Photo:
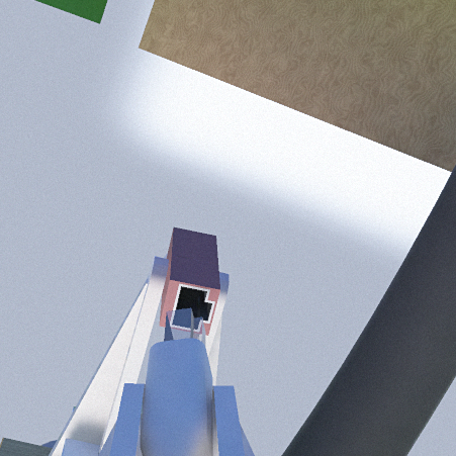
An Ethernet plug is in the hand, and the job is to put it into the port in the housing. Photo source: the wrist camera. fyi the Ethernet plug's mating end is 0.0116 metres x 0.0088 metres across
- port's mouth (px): (189, 308)
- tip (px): (183, 326)
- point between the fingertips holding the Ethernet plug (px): (178, 398)
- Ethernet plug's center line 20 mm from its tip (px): (180, 378)
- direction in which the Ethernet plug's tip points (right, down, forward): [0.04, -0.47, 0.88]
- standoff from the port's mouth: 10.7 mm
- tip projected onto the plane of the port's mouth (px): (183, 307)
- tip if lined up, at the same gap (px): (189, 328)
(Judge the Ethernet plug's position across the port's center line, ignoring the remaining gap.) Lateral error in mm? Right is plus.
-1.5 mm
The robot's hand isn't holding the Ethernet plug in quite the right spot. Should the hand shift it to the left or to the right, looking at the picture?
It should shift it to the right.
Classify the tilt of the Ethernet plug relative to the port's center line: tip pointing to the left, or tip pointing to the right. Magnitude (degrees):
1 deg right
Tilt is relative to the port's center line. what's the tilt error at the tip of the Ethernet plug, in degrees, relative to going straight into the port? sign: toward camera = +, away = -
+7°
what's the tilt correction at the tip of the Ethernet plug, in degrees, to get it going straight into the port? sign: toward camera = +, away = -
-7°
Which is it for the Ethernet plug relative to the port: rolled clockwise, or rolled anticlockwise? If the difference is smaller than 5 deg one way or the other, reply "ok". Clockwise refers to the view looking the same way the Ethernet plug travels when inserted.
anticlockwise
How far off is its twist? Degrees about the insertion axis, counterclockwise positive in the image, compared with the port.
+23
